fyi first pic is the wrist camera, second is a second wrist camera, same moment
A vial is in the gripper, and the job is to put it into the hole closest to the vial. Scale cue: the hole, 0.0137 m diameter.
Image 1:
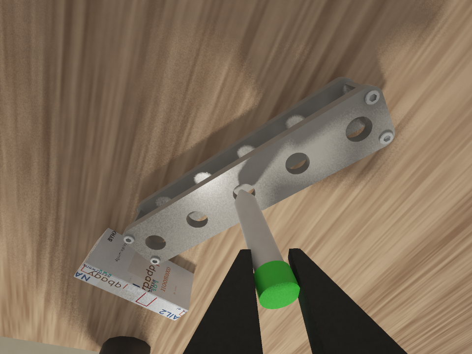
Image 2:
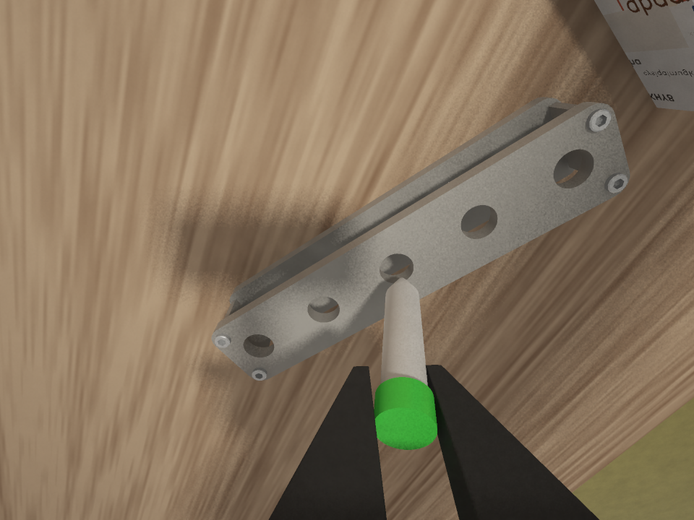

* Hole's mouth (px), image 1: (244, 193)
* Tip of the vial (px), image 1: (241, 191)
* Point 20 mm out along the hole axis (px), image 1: (246, 214)
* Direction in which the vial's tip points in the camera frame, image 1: [-0.18, -0.49, 0.85]
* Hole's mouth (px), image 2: (396, 268)
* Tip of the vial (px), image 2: (401, 281)
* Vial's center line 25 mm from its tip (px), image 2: (402, 320)
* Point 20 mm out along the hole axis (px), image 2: (405, 297)
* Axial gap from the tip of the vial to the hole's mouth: 3.4 mm
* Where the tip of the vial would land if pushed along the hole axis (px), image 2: (400, 276)
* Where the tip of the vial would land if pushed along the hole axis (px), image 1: (241, 188)
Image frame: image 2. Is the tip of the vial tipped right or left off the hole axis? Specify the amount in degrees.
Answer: 8° right
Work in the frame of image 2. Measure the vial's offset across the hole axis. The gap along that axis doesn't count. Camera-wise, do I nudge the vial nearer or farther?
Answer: nearer
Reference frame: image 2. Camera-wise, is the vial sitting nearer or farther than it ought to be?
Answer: farther
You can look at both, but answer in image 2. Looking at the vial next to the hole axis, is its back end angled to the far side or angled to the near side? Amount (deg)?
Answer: 3° to the near side
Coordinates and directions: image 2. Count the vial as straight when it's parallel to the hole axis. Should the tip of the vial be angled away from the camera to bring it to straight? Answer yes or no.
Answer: no
